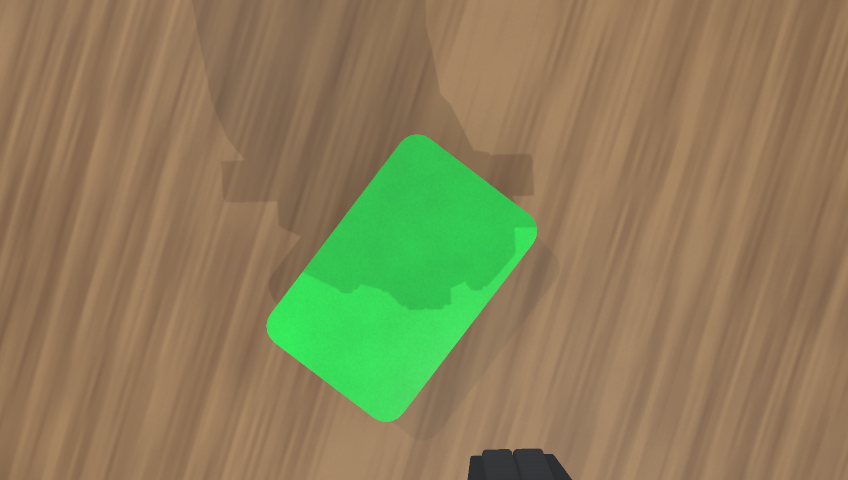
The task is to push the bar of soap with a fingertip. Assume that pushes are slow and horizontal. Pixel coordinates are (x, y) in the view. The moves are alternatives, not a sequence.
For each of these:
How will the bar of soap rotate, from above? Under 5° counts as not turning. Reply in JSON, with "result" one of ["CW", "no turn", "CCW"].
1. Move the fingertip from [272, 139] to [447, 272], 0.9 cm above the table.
{"result": "CW"}
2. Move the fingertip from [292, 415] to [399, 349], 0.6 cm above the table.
{"result": "CCW"}
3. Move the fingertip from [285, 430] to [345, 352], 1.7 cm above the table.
{"result": "no turn"}
